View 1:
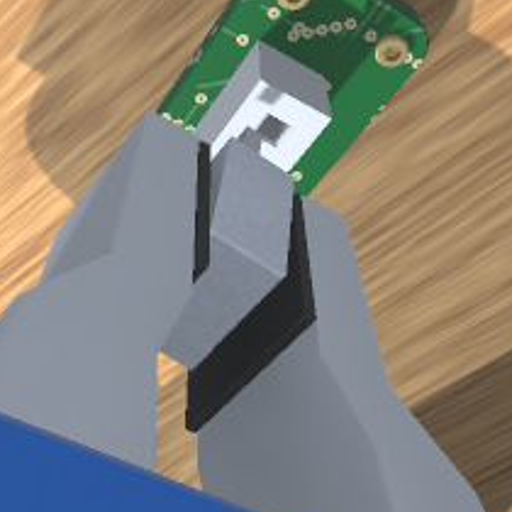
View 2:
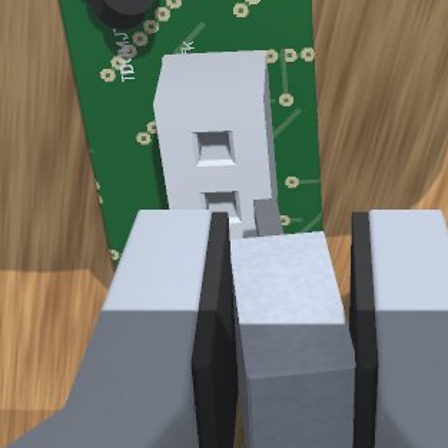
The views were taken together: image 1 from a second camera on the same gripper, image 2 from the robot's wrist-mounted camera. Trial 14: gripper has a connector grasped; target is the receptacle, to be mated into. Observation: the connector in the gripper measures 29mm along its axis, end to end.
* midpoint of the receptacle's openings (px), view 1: (257, 150)
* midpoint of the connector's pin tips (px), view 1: (232, 157)
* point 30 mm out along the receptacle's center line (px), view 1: (263, 302)
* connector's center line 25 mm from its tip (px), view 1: (205, 280)
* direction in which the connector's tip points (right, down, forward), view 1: [0.12, -0.51, 0.85]
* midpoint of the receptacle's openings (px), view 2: (217, 178)
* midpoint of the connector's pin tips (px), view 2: (266, 238)
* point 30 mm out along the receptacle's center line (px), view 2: (195, 367)
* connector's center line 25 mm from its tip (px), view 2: (297, 409)
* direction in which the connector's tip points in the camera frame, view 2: [-0.15, -0.58, 0.80]
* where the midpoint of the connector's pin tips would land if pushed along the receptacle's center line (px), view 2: (268, 192)
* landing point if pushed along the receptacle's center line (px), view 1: (232, 121)

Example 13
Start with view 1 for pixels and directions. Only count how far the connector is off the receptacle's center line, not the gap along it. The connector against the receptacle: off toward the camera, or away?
toward the camera

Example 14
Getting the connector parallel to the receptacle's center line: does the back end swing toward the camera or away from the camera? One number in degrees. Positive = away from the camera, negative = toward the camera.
4

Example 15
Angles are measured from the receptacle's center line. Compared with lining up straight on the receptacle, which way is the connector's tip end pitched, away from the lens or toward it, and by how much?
Away from the lens, 4°

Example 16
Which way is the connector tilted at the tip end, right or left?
Right

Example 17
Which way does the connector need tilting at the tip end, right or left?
Left

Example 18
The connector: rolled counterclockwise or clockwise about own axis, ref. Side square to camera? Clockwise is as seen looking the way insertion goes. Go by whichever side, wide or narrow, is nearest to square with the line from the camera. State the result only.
clockwise

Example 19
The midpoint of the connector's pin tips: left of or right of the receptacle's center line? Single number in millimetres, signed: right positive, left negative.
-3

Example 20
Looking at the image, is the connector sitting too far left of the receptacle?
Yes

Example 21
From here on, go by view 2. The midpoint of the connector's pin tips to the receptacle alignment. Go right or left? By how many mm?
left, 6 mm

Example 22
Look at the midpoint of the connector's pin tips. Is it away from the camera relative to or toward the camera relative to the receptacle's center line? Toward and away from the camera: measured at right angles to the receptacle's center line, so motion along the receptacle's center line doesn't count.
away

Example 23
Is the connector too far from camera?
Yes
